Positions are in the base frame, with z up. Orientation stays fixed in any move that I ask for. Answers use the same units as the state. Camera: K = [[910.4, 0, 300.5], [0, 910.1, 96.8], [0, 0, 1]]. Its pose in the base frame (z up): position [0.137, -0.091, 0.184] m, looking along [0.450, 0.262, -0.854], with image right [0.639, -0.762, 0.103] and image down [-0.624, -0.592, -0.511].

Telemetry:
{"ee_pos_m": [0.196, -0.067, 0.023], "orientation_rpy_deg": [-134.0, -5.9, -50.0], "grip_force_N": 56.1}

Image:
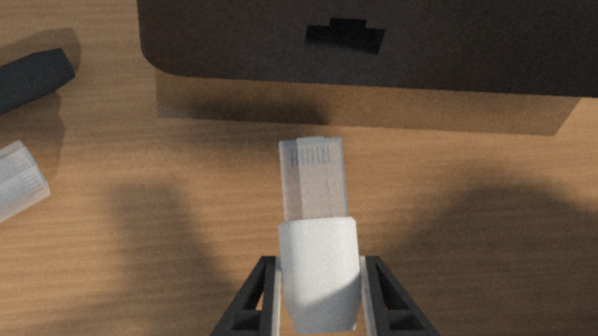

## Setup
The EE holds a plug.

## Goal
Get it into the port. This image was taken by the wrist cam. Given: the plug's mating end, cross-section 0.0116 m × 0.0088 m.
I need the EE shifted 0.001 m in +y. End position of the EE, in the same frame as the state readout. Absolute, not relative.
[0.196, -0.066, 0.023]

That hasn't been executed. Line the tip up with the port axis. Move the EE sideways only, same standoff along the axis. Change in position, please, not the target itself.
[0.001, -0.001, 0.032]
